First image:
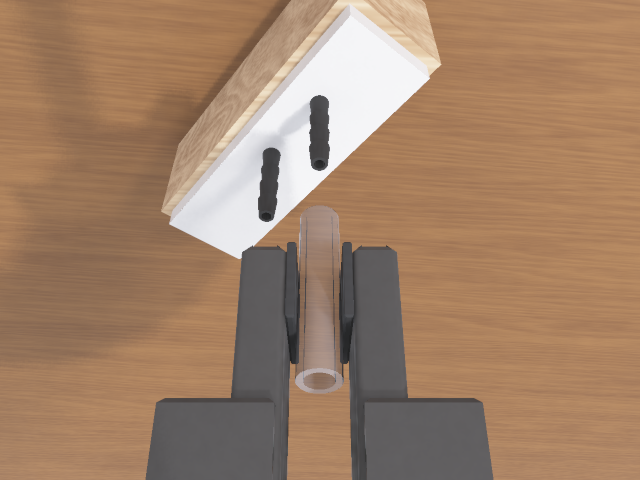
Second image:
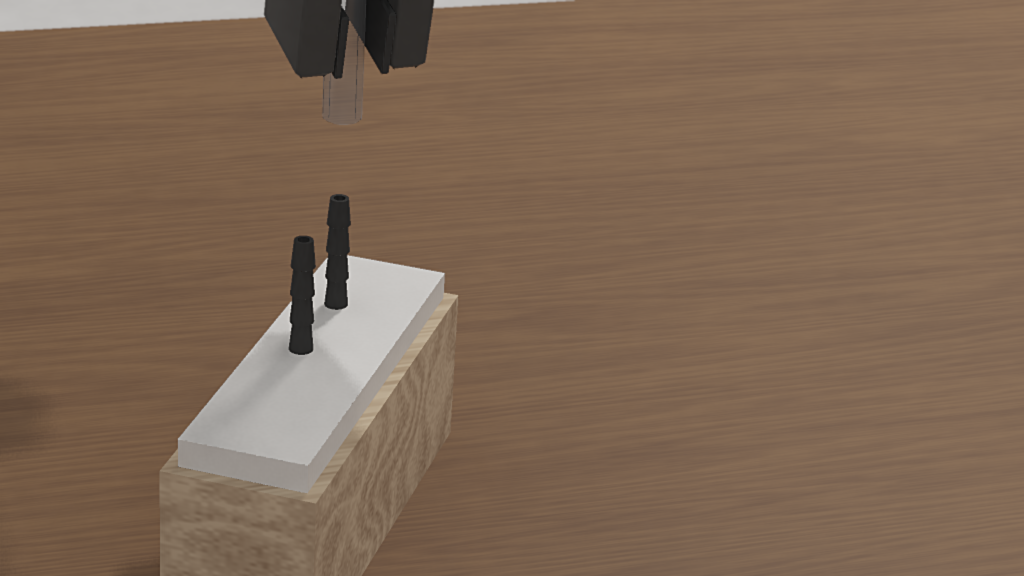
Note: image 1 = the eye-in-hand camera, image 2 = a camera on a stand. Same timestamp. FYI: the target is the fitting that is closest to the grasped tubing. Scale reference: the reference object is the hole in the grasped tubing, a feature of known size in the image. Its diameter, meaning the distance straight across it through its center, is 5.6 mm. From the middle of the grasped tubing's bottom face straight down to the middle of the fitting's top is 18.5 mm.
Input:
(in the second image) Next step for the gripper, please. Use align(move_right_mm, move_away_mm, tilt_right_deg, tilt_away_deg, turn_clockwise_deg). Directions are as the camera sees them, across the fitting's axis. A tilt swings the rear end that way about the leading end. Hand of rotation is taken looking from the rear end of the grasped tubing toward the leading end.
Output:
align(0.0, 0.0, 0, 0, 0)
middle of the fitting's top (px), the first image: [319, 164]
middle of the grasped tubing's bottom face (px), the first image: [319, 218]
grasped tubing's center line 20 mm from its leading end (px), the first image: [319, 290]
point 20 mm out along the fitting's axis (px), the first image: [319, 223]
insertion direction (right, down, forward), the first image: [0.00, -0.73, 0.68]
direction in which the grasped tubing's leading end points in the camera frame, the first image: [0.00, -0.73, 0.68]
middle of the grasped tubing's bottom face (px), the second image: [342, 117]
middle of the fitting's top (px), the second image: [339, 198]
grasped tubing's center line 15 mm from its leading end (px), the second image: [344, 50]
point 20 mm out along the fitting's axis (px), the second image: [342, 111]
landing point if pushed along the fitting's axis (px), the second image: [339, 198]
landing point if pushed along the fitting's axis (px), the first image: [319, 164]
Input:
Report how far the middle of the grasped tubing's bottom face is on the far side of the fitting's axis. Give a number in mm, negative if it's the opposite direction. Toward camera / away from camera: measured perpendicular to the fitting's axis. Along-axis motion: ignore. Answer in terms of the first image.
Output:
0
